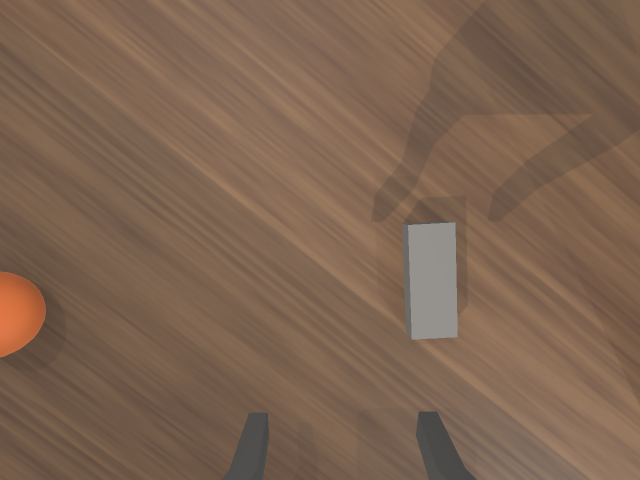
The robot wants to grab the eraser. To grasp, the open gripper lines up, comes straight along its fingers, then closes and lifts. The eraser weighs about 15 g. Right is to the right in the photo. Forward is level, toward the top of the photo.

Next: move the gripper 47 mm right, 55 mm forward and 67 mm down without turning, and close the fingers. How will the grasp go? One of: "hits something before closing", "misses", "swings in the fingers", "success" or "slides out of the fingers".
success

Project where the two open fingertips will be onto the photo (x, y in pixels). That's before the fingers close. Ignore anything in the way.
(373, 249) and (474, 248)
